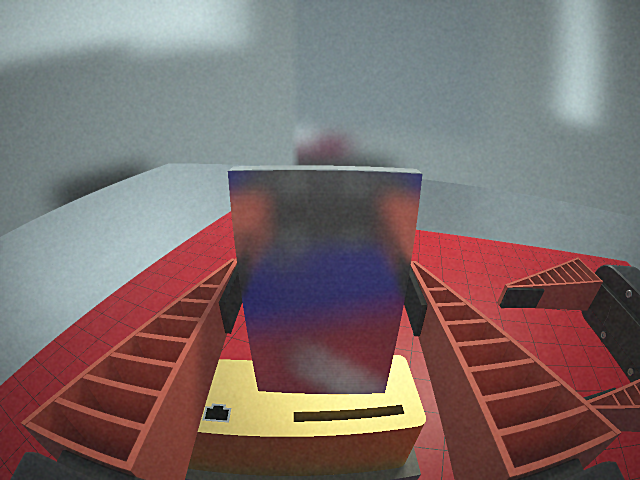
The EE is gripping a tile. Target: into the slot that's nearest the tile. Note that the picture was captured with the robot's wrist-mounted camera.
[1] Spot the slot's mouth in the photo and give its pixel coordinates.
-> (349,414)
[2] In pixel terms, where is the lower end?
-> (321,389)
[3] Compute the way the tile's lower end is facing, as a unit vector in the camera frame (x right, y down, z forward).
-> [-0.01, 0.91, 0.42]
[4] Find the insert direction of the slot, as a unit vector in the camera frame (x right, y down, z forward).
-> [-0.01, 0.90, 0.43]
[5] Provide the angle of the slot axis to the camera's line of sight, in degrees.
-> 33°
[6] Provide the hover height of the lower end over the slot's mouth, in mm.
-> 25.6 mm
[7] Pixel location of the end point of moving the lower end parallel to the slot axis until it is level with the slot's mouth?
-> (321,418)
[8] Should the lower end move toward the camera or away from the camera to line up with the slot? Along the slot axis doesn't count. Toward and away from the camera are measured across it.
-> away
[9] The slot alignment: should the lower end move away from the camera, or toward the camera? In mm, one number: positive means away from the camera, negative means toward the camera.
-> 3.6
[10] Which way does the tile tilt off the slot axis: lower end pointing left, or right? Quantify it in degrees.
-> 0°
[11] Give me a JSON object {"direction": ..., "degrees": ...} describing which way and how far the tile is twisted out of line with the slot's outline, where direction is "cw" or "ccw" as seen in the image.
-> {"direction": "cw", "degrees": 4}
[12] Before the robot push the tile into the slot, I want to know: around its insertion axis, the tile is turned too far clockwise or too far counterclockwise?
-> Too far clockwise
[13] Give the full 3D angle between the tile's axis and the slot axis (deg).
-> 1°
